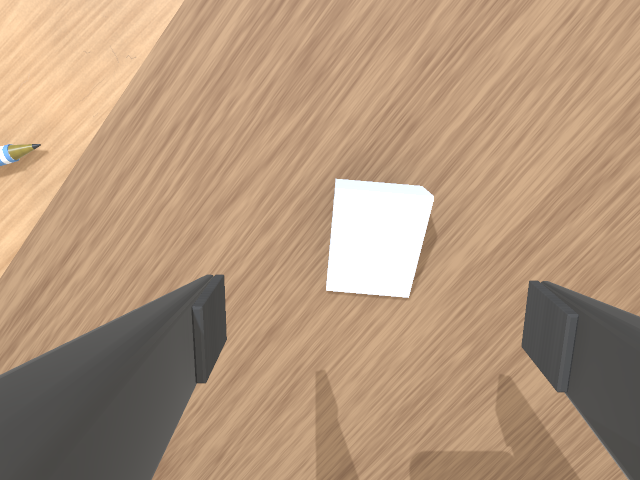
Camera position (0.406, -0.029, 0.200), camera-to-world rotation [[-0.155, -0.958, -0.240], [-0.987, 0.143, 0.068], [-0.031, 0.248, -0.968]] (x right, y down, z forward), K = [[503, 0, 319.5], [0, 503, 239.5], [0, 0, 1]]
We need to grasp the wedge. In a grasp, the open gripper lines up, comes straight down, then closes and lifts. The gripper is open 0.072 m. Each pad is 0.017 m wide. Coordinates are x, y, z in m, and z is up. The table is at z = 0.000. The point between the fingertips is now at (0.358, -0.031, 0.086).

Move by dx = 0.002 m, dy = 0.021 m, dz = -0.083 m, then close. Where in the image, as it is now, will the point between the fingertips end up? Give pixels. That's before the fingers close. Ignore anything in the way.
(305, 234)

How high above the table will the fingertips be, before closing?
0.004 m

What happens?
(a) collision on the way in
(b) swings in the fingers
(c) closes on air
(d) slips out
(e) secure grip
a

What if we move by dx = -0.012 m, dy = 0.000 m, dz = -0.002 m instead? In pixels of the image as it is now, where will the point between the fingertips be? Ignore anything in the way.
(379, 351)

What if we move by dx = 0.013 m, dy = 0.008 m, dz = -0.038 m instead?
(334, 227)

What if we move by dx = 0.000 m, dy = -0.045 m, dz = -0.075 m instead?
(477, 219)

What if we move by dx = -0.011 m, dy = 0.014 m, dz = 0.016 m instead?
(320, 394)

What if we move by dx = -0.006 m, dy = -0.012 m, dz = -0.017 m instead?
(414, 300)

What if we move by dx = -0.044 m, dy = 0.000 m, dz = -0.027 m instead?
(385, 408)

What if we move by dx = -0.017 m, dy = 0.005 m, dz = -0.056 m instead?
(354, 295)
